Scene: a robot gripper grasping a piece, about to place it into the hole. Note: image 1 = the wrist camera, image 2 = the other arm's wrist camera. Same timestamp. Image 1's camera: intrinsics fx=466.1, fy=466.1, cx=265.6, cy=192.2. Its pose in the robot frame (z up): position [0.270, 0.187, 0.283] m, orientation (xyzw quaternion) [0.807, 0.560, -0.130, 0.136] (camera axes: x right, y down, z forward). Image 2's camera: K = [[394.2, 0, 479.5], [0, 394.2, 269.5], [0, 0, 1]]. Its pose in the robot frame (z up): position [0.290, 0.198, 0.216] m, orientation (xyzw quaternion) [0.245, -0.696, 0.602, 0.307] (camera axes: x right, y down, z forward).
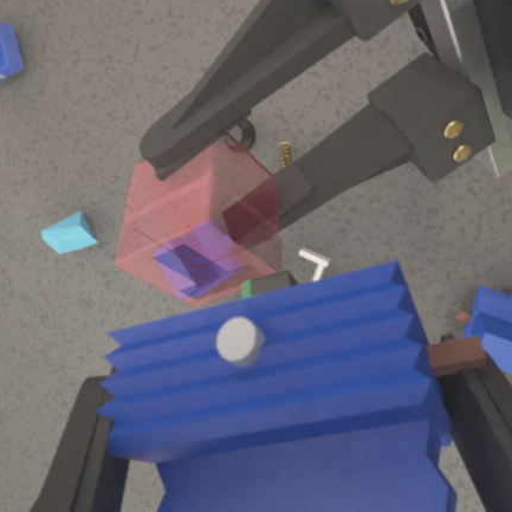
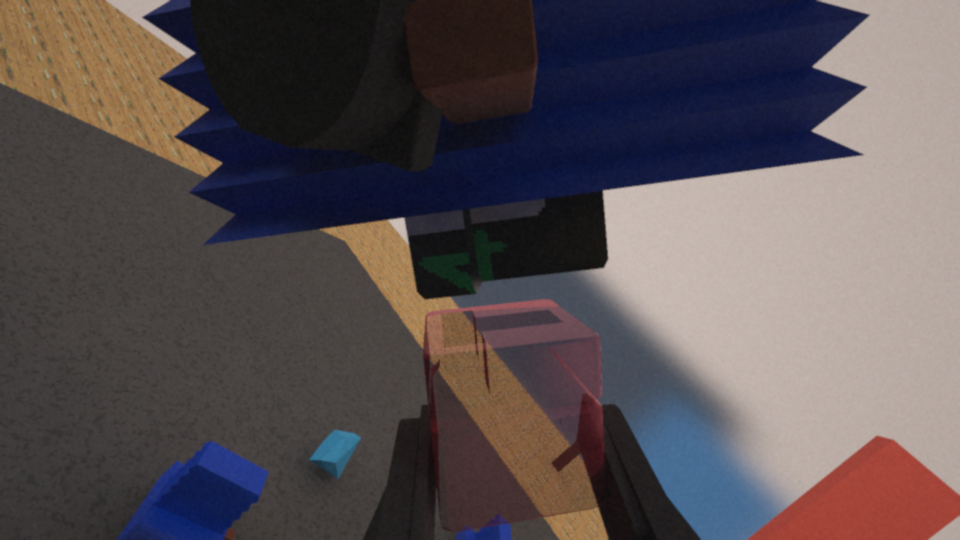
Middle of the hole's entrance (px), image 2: (499, 321)
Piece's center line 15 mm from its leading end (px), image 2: (499, 122)
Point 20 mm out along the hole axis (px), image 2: (490, 190)
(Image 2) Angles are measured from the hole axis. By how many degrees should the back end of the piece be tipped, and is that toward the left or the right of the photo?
3.2°, toward the right.
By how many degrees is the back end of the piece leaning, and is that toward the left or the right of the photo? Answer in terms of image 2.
3.2°, toward the left.
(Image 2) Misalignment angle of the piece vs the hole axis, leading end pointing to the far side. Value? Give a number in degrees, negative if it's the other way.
2.0
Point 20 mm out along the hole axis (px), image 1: (193, 379)
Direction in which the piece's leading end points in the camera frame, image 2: [0.14, 0.97, 0.18]
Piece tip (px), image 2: (517, 270)
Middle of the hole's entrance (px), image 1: (200, 270)
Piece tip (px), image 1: (284, 296)
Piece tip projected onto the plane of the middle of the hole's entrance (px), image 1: (281, 239)
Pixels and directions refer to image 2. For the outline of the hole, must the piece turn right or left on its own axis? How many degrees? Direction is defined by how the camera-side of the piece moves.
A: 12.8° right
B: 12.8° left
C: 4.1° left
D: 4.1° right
A
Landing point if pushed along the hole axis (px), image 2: (524, 366)
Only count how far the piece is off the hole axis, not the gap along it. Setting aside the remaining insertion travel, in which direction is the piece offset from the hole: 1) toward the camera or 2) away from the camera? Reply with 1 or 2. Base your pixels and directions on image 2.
1
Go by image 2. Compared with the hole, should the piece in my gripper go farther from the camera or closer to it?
It should go farther from the camera.
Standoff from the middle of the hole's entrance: 11 mm
